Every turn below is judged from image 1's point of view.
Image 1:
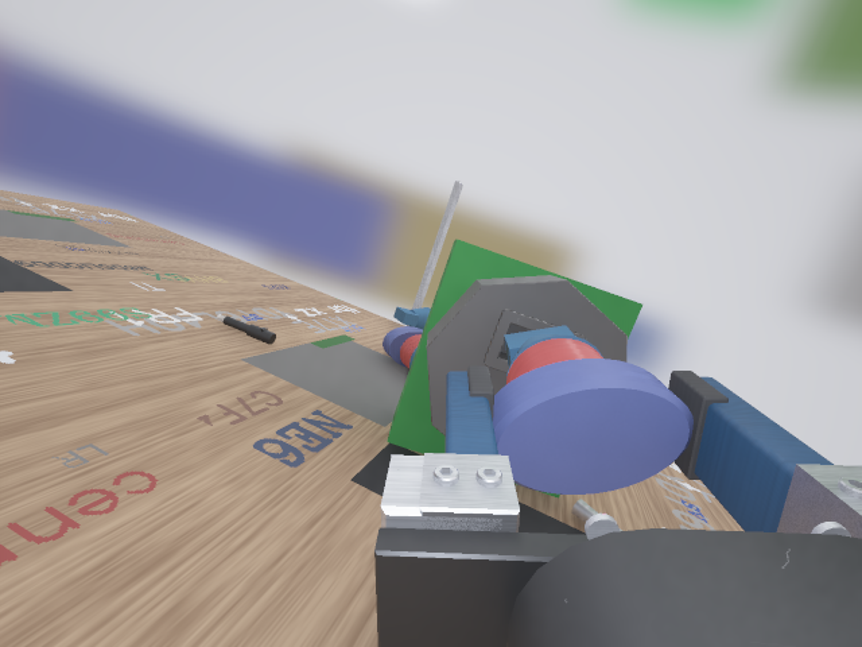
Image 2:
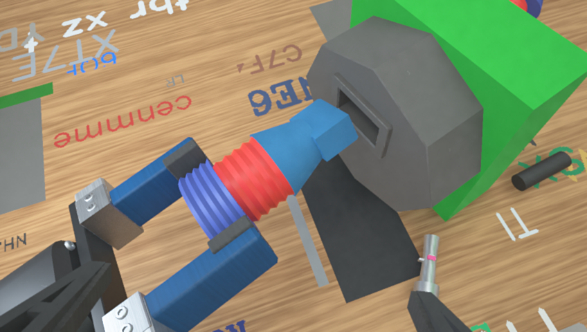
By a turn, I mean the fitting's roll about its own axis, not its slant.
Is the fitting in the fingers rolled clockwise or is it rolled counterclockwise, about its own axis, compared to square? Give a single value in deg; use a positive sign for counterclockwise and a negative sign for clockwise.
11
